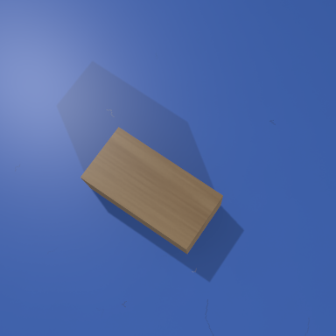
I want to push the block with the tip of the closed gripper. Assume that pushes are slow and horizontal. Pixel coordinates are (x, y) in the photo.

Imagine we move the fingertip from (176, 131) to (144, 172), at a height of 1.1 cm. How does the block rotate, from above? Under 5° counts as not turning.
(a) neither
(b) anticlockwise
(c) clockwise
b
